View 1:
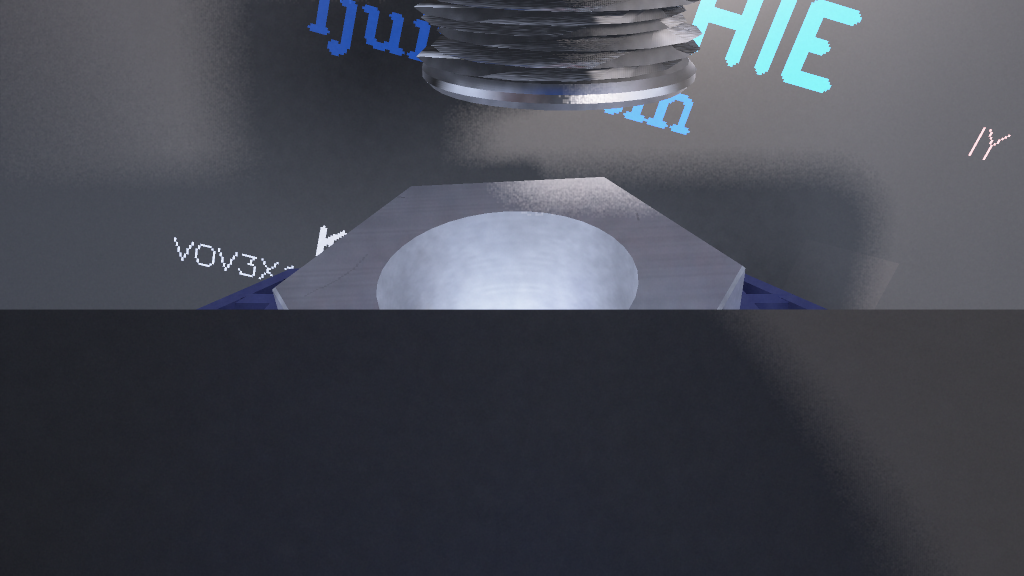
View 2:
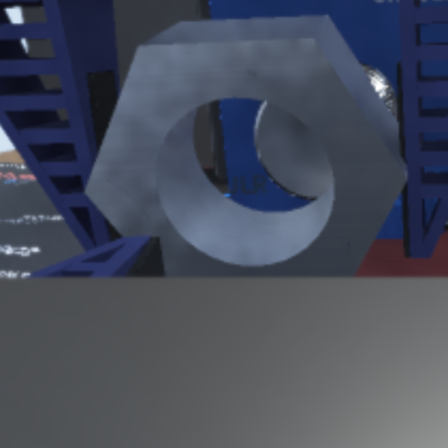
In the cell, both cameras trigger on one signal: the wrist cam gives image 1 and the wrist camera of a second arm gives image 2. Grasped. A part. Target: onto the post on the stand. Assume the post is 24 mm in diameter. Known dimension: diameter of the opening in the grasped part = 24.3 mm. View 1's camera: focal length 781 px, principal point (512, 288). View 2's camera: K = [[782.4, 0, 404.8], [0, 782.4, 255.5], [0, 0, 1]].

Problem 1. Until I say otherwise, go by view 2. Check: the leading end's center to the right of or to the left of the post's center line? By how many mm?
4.5 mm left

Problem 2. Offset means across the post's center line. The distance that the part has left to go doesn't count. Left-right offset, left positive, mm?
4.5 mm

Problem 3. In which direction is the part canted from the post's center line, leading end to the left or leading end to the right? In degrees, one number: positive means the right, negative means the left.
-3

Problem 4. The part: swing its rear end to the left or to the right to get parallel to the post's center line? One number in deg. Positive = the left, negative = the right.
3

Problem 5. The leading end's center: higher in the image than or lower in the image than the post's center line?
higher

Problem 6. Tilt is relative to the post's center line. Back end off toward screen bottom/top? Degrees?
Toward screen bottom, 9°

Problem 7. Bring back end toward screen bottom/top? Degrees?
Toward screen top, 9°
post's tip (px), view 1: (557, 79)
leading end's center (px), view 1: (506, 276)
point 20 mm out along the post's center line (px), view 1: (552, 287)
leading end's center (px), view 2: (269, 142)
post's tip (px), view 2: (315, 139)
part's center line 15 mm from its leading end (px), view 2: (252, 172)
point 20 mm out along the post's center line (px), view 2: (294, 157)
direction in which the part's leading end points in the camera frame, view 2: [0.00, -0.42, 0.91]
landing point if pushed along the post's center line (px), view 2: (291, 128)
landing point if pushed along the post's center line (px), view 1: (506, 84)

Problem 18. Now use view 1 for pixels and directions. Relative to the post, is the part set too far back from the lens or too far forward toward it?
Too far forward toward the lens, 2.3 mm.

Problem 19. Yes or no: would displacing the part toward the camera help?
No

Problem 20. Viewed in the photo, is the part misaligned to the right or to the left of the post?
Left

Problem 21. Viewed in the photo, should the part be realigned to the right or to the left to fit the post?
Right

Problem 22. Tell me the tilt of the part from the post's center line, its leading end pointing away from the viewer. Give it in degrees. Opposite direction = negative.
-9

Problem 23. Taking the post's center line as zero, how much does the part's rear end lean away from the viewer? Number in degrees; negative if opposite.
9
